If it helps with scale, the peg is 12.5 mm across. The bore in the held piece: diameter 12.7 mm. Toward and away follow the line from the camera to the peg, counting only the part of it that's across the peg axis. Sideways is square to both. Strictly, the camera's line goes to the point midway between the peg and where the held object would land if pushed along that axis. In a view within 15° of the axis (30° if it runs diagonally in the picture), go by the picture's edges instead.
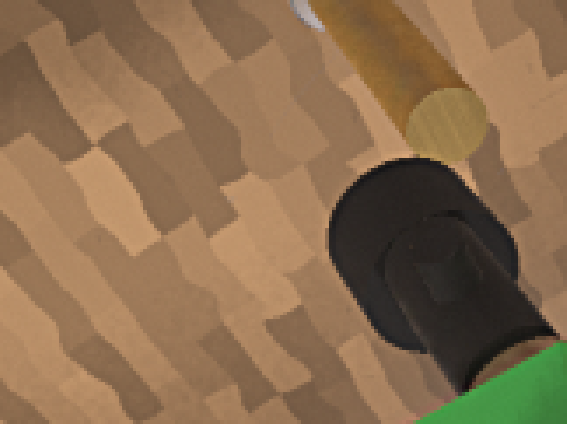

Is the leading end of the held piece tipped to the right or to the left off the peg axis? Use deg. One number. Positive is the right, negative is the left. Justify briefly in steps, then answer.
Leading end at [400, 225]
30 mm back along its center line: [498, 356]
If it were straight, that would be at [480, 361]
The difference has a component of 17.6 px to the right
At about 9.01 px/mm, that's 17.6 / 9.01 = 2.0 mm
Its back end leans asin(2.0 / 30) = 4° that way, so its leading end points to the left
=> -4
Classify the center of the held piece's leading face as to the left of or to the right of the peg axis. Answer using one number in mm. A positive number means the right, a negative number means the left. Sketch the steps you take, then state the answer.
Leading end at [400, 225], peg at [448, 126]
Gap along the axis ≈ 19.1 mm
Pushed straight on, it lands at [359, 159]
Its miss has a component of 91.3 px to the left
Scale that way ≈ 6.97 px/mm
Offset = 91.3 / 6.97 = 13.1 mm
=> -13.1
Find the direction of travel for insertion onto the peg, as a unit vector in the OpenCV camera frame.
[-0.23, -0.65, 0.72]
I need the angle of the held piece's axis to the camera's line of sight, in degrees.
37°
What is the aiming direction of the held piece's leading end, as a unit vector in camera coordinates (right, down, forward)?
[-0.30, -0.63, 0.72]
